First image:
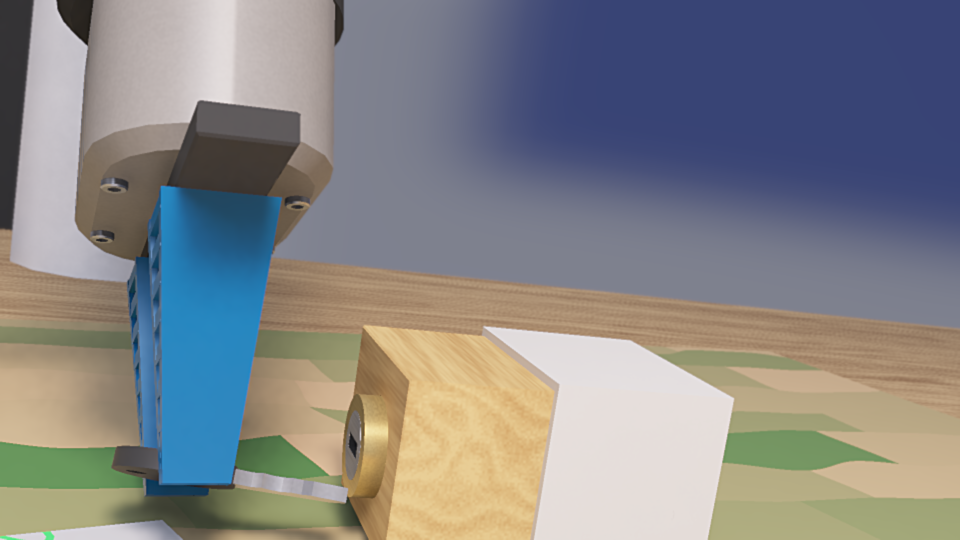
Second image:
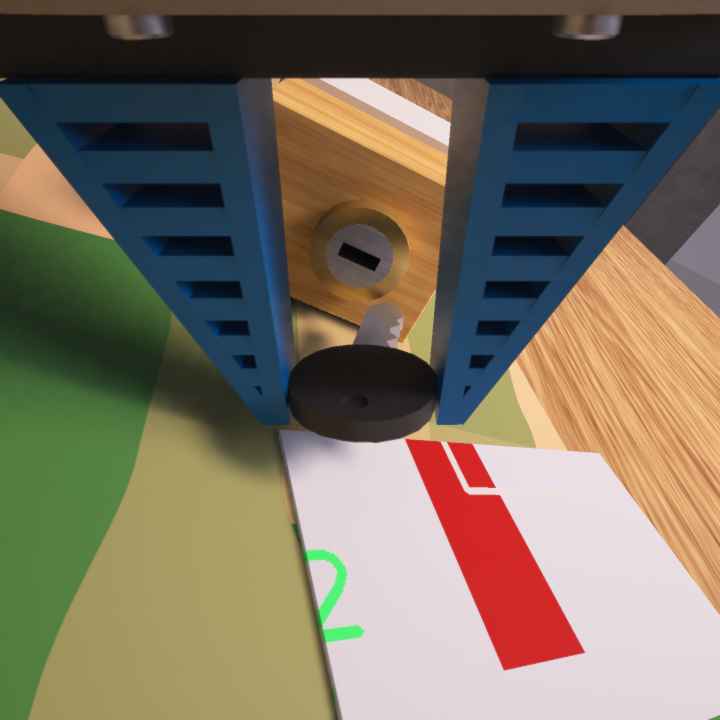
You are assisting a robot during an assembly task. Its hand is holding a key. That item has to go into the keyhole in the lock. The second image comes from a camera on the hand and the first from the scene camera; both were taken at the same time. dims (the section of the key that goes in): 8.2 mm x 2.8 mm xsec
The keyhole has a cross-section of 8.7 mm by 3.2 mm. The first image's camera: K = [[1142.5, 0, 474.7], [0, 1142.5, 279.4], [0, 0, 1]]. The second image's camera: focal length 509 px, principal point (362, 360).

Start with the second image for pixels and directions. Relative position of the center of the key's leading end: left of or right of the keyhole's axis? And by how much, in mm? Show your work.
Tip at (389, 308), keyhole at (359, 257)
Gap along the axis ≈ 2.3 mm
Pushed straight in, it lands at (389, 303)
Its miss has a component of 33.3 px right
Scale that way ≈ 4.64 px/mm
Offset = 33.3 / 4.64 = 7.2 mm
=> 7.2 mm right

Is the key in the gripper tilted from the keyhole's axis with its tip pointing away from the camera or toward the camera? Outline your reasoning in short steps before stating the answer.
Tip at (389, 308)
30 mm back along its center line: (366, 377)
If it were straight, that would be at (388, 396)
The difference has a component of 16.3 px toward the camera
At about 4.64 px/mm, that's 16.3 / 4.64 = 3.5 mm
Its back end leans asin(3.5 / 30) = 7° that way, so its tip points away from the camera
=> away

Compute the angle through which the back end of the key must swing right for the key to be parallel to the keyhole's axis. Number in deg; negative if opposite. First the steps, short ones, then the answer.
Tip at (389, 308)
30 mm back along its center line: (366, 377)
If it were straight, that would be at (388, 396)
The difference has a component of 23.6 px left
At about 5.94 px/mm, that's 23.6 / 5.94 = 4.0 mm
Its back end leans asin(4.0 / 30) = 8° that way, so its tip points right
=> 8

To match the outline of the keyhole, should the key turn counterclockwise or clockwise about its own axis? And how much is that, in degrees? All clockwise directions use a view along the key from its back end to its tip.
25° clockwise

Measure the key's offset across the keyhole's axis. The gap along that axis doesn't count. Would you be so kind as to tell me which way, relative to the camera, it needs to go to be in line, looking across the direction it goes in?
Toward the camera

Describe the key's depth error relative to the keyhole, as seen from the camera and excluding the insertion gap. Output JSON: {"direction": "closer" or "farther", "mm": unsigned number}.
{"direction": "farther", "mm": 10.6}
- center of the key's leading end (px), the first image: (346, 495)
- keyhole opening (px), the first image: (353, 445)
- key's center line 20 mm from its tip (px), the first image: (245, 479)
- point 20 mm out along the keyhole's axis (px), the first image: (255, 439)
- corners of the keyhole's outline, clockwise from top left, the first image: (350, 431), (357, 444), (355, 459), (348, 446)
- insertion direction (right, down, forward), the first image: [0.95, 0.10, 0.30]
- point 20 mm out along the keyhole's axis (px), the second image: (353, 304)
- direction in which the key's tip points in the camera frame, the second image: [0.17, -0.47, 0.86]
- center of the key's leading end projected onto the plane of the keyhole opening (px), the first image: (357, 496)

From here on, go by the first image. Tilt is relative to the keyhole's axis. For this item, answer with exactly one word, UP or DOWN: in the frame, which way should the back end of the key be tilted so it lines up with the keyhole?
DOWN

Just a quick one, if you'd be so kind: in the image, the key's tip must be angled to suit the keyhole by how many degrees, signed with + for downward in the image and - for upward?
-6°
